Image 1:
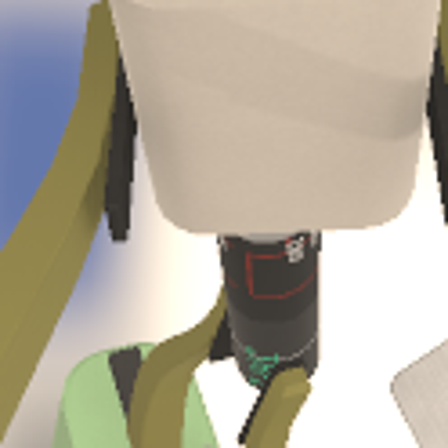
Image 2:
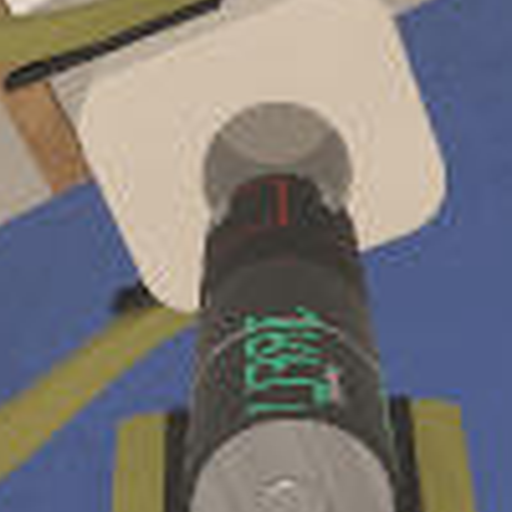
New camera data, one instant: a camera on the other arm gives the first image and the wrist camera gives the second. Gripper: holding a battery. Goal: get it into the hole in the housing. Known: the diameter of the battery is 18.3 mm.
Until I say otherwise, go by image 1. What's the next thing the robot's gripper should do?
It's lined up and straight, so slide it straight in.
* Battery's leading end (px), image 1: (266, 198)
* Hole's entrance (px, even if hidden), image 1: (257, 92)
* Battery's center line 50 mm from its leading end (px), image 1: (275, 324)
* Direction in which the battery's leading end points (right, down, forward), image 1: [-0.05, -0.59, -0.80]
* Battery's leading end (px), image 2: (280, 248)
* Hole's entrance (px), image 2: (276, 177)
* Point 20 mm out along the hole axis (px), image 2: (278, 224)
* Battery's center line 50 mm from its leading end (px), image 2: (289, 430)
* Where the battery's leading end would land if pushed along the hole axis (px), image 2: (277, 176)
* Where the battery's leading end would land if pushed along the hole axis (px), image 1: (258, 91)
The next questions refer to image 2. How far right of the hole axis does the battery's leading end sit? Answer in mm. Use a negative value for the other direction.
0
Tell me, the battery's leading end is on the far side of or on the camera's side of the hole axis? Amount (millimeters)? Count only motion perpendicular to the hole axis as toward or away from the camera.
0 mm
